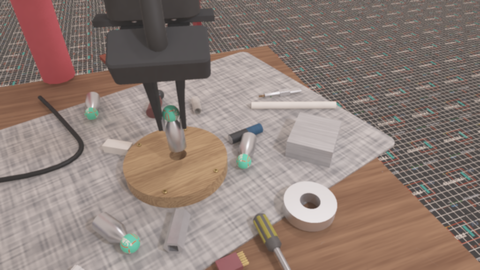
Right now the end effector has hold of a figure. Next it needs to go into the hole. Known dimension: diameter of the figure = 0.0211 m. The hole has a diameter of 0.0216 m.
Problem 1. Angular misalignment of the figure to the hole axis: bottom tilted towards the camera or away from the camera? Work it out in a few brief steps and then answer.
Bottom at x=177, y=147
50 mm back along its center line: x=170, y=110
If it were straight, that would be at x=172, y=113
The difference has a component of 3.2 px away from the camera
At about 0.52 px/mm, that's 3.2 / 0.52 = 6.2 mm
Its rear end leans asin(6.2 / 50) = 7° that way, so its bottom points towards the camera
So: towards
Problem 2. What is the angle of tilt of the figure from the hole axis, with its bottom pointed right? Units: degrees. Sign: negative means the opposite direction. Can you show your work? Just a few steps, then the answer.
Bottom at x=177, y=147
50 mm back along its center line: x=170, y=110
If it were straight, that would be at x=172, y=113
The difference has a component of 1.9 px left
At about 0.92 px/mm, that's 1.9 / 0.92 = 2.1 mm
Its rear end leans asin(2.1 / 50) = 2° that way, so its bottom points right
So: 2
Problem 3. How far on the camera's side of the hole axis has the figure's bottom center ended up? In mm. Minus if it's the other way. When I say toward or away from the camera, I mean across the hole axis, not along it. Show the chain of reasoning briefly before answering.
Bottom at x=177, y=147, hole at x=178, y=154
Gap along the axis ≈ 20.8 mm
Pushed straight in, it lands at x=179, y=160
Its miss has a component of 5.9 px towards the camera
Scale that way ≈ 0.54 px/mm
Offset = 5.9 / 0.54 = 10.9 mm
So: 10.9
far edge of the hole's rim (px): x=177, y=148
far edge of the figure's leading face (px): x=177, y=142
